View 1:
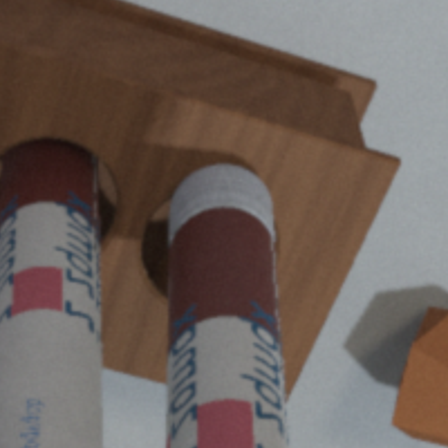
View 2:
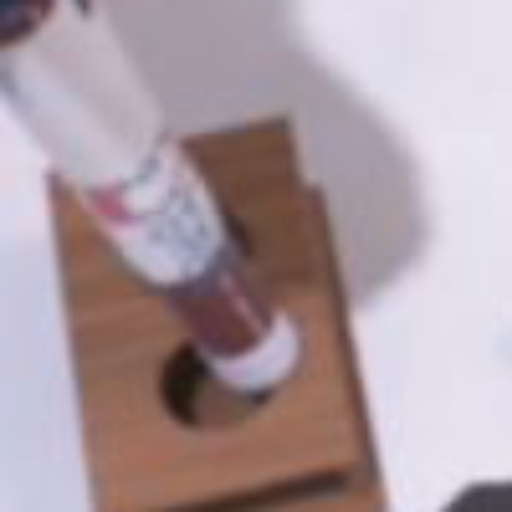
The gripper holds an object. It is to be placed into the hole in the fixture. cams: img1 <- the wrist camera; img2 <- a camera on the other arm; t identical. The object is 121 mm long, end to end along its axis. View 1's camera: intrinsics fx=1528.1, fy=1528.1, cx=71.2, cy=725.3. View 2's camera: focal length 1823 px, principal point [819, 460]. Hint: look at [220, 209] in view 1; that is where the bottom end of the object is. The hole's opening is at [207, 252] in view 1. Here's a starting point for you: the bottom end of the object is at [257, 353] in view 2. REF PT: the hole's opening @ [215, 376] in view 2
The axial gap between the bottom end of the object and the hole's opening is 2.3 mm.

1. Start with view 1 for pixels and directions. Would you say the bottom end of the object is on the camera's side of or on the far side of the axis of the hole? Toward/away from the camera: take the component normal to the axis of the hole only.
Camera's side
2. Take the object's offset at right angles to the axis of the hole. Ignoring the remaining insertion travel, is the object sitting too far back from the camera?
No.
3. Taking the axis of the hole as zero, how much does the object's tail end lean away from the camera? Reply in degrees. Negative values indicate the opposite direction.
2
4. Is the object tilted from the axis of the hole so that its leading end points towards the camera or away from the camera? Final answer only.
Towards
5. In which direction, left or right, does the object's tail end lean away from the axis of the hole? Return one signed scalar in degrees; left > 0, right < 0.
3
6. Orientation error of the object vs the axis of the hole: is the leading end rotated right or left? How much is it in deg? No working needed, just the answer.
Right, 3 degrees
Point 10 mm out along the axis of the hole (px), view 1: [211, 288]
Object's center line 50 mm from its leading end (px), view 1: [226, 425]
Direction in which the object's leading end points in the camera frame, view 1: [0.05, -0.74, 0.67]
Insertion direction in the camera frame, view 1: [0.00, -0.72, 0.69]
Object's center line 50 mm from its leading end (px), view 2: [144, 198]
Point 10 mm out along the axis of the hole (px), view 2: [197, 351]
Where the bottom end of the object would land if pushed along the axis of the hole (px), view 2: [261, 359]
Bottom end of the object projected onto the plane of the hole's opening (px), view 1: [219, 201]
